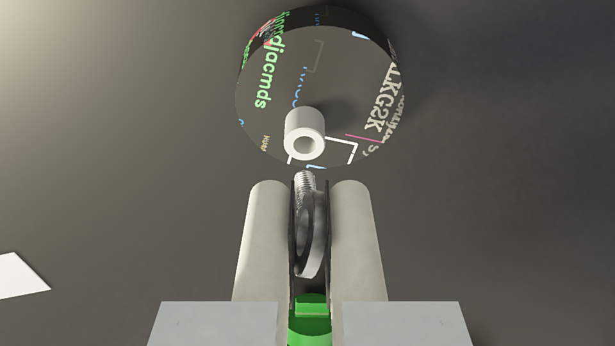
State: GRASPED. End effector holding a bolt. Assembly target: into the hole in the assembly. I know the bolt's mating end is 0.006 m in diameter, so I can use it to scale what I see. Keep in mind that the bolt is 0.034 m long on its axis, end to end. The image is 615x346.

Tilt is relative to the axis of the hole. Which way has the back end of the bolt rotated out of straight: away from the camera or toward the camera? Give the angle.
Toward the camera, 2°
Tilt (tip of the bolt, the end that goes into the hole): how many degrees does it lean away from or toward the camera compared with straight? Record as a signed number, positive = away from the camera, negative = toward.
2°
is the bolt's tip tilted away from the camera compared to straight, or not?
yes
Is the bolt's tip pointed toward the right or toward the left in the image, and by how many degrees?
Toward the left, 3°
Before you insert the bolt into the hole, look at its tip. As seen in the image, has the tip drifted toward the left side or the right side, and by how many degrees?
The left side, 3 degrees
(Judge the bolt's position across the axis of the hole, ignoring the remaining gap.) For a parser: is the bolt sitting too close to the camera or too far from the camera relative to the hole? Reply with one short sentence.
It is too far from the camera.
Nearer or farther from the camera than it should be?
farther
